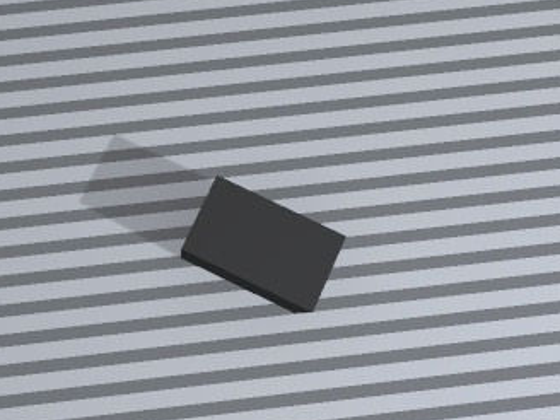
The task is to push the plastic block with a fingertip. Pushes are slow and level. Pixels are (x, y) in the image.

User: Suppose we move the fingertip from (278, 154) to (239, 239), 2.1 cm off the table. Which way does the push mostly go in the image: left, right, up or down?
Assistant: down

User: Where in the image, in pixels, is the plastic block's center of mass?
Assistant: (257, 247)

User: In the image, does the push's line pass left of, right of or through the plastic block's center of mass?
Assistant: Left of it

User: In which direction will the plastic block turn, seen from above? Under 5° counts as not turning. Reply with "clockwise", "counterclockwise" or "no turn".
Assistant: counterclockwise
